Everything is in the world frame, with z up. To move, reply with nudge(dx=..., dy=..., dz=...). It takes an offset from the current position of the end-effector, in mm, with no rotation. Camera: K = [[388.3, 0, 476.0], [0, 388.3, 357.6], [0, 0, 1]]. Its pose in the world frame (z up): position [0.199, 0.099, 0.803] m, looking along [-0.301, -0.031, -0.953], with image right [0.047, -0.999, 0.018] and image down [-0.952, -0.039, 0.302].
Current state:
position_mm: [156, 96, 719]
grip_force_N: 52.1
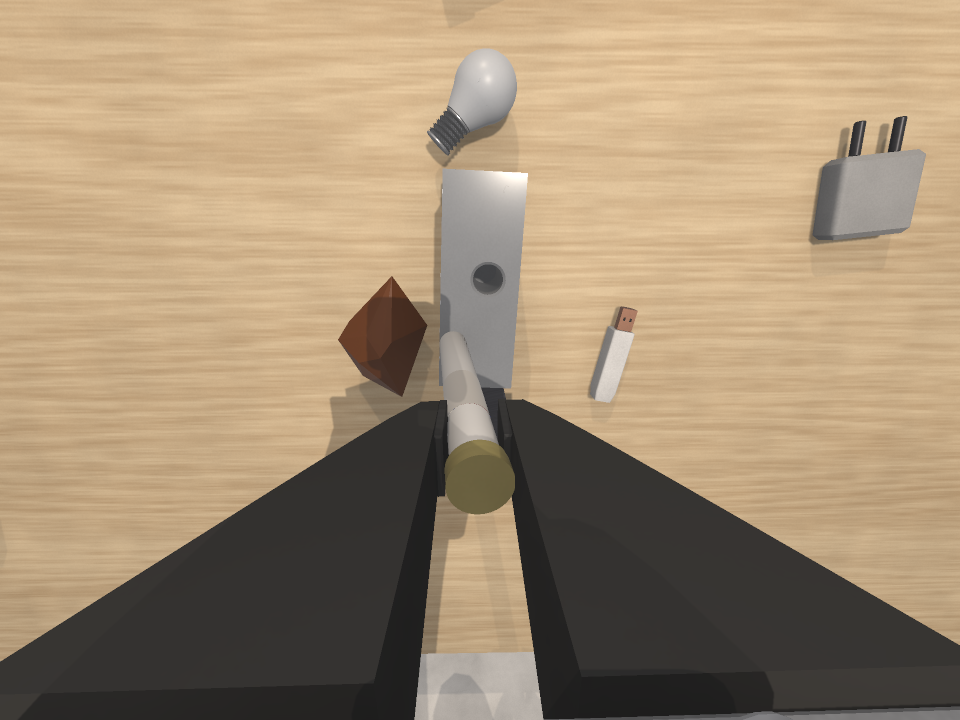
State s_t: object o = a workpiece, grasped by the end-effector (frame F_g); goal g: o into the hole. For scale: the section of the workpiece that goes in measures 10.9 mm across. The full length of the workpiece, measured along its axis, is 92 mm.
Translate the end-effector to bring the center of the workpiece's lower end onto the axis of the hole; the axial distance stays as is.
nudge(dx=26, dy=-13, dz=0)
